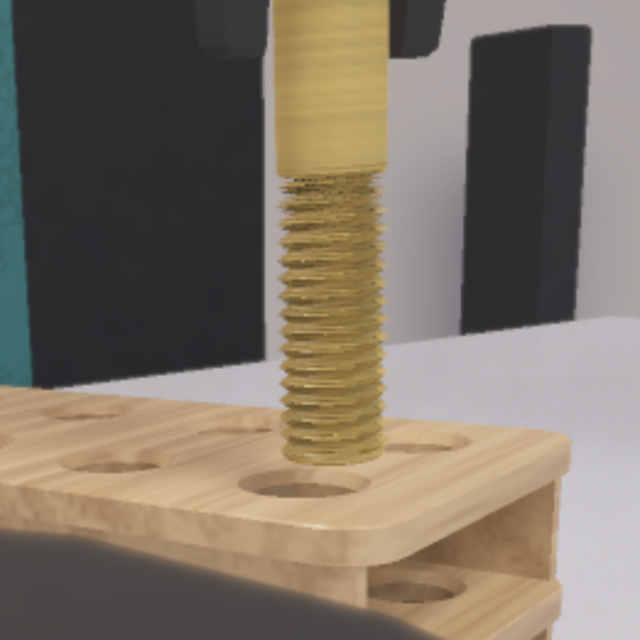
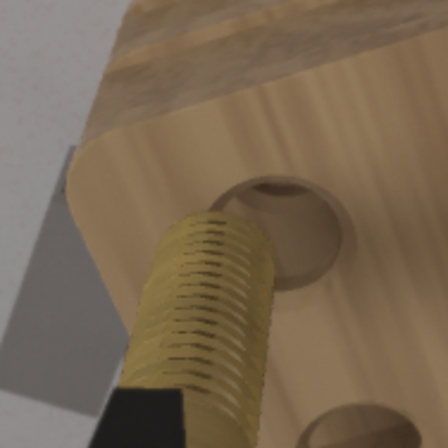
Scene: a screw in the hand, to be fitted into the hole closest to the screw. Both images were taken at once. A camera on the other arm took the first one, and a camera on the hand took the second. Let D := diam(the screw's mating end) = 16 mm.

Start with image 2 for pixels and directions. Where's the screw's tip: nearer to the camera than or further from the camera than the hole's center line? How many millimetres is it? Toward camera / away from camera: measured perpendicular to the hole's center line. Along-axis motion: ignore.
0 mm
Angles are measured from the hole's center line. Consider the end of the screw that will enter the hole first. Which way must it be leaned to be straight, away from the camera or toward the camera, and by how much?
Toward the camera, 2°
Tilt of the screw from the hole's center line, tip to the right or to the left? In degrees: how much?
right, 1°
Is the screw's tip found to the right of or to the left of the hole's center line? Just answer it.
left
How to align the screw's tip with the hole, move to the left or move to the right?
right
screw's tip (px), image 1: [333, 453]
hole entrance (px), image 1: [303, 482]
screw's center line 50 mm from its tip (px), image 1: [330, 103]
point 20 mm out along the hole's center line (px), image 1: [303, 355]
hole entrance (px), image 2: [278, 245]
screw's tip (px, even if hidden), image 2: [215, 263]
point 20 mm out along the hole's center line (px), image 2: [273, 330]
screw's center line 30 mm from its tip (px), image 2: [189, 397]
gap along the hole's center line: 6 mm
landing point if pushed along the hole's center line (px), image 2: [218, 239]
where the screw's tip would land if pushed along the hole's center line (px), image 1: [333, 491]
